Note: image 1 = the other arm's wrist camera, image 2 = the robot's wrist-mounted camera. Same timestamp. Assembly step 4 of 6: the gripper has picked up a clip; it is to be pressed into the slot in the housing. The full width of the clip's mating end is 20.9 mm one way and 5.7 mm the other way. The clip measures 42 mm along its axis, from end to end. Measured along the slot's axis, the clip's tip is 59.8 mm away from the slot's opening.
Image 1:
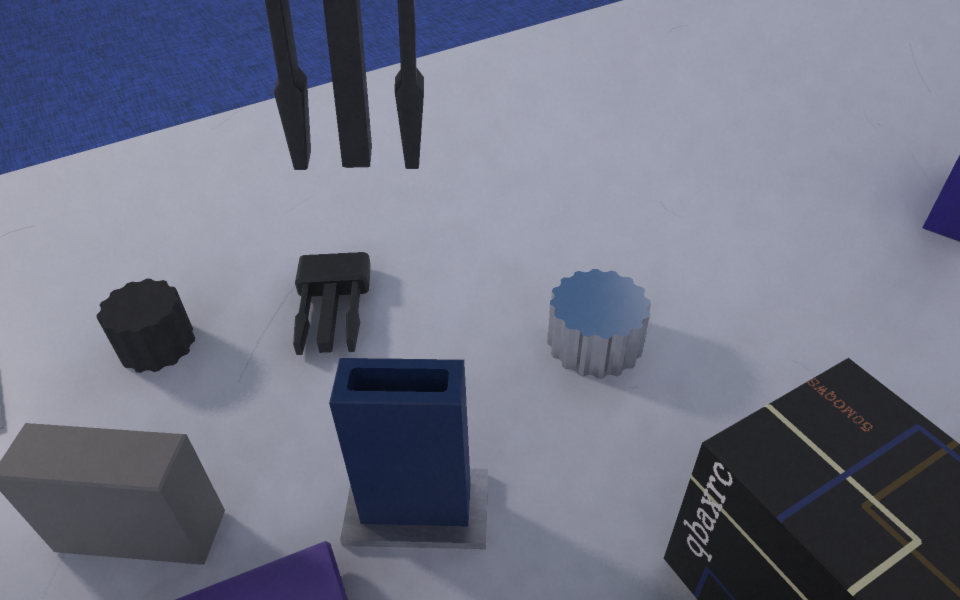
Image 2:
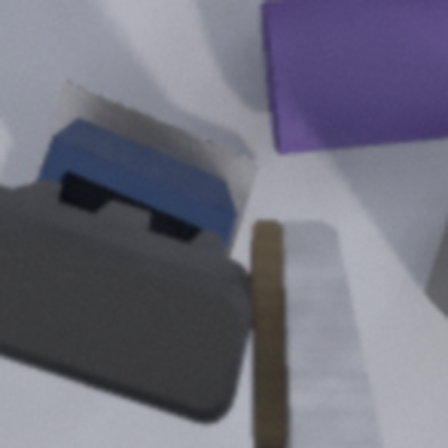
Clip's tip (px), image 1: (357, 159)
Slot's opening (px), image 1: (398, 379)
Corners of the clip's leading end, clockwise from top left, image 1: (297, 149), (419, 148), (419, 169), (293, 170)
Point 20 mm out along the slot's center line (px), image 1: (388, 314)
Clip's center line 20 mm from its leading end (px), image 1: (345, 33)
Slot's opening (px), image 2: (127, 224)
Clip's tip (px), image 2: (123, 237)
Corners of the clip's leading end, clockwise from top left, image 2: (42, 178), (223, 235), (208, 300), (24, 240)
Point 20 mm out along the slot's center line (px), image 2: (121, 244)
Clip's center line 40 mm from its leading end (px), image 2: (74, 301)
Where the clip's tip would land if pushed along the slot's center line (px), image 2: (141, 179)
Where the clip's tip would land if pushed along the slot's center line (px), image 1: (396, 400)
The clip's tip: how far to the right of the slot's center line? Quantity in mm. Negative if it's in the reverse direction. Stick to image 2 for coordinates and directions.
+1.8
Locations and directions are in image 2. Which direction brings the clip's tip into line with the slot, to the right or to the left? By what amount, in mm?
Left, 1.8 mm
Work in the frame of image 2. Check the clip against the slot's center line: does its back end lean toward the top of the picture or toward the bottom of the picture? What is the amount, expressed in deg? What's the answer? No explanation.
Up, 1°
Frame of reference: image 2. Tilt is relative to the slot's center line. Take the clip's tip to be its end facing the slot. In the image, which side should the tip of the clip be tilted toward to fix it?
Left
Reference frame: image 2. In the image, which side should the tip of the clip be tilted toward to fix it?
Left
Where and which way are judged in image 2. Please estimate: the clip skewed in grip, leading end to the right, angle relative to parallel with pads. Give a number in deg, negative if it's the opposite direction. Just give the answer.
+2
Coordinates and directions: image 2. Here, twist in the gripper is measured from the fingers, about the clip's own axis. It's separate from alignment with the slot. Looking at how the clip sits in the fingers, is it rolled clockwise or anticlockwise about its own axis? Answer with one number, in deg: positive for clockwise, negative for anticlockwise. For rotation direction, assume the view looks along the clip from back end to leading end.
+14
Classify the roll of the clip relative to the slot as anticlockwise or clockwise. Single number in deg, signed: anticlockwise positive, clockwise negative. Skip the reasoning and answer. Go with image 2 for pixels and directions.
+6
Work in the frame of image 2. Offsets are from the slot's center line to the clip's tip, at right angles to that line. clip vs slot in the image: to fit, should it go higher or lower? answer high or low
low
